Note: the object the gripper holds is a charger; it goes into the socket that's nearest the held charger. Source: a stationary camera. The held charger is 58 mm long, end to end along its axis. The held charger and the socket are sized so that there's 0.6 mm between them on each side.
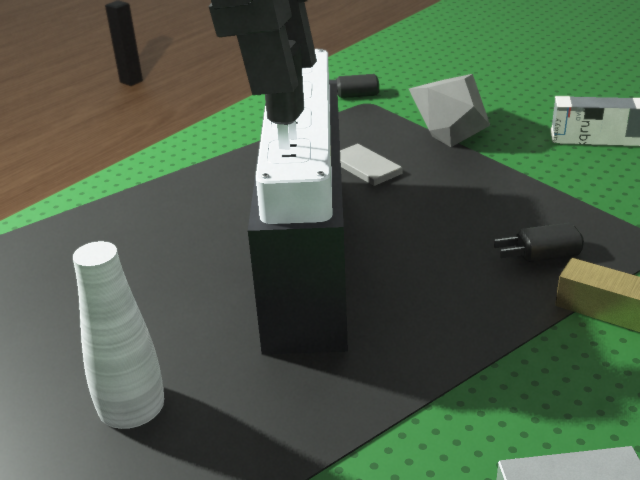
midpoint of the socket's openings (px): (289,150)
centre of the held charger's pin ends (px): (288,144)
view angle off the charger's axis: 63°
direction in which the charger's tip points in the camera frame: [0.05, 0.83, 0.55]
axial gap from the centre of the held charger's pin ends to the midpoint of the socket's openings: 3.7 mm
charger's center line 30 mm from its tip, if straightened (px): (284,95)
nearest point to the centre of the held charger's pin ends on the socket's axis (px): (288,144)
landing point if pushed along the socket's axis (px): (288,150)
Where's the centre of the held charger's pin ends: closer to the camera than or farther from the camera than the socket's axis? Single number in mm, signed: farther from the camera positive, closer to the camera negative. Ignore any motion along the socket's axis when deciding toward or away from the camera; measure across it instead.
0.6
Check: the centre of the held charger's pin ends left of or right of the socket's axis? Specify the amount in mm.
left, 0.4 mm
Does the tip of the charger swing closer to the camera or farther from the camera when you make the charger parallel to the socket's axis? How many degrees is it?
0°
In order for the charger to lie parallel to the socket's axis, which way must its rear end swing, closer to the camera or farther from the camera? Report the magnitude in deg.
0°
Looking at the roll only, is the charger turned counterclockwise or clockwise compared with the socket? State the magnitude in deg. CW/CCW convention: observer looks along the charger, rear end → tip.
clockwise, 17°
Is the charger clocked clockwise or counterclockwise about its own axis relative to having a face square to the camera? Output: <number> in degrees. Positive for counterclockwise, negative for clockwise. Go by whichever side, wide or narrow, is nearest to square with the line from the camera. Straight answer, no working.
-20
